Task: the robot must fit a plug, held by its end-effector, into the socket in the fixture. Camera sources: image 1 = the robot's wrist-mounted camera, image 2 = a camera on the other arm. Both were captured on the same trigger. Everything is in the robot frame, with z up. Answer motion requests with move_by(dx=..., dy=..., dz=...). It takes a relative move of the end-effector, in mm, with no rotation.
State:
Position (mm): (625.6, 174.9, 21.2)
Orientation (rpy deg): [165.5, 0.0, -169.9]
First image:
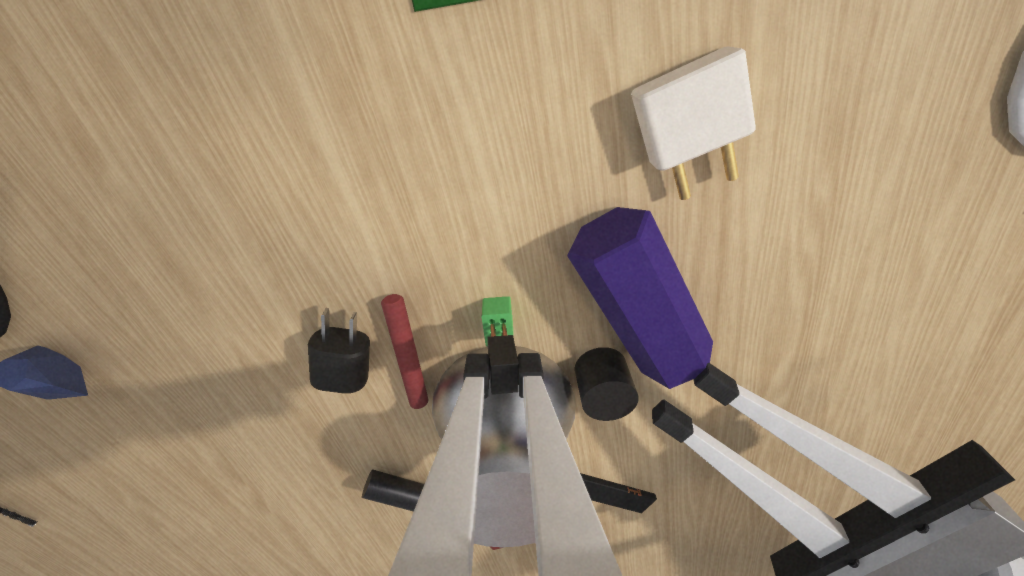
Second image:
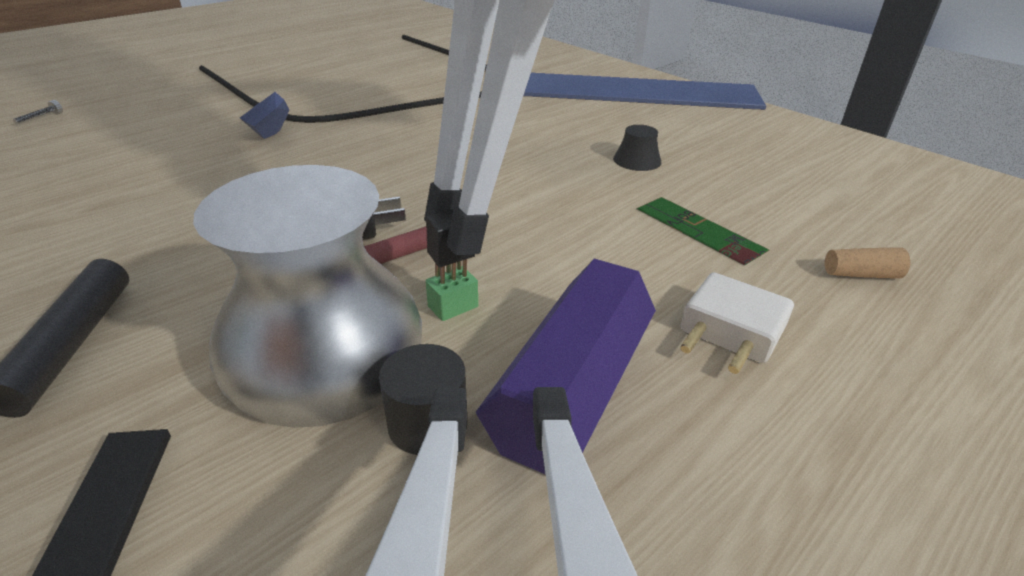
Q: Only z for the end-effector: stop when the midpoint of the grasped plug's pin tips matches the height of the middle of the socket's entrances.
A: move_by(dx=0.0, dy=0.0, dz=-2.5)
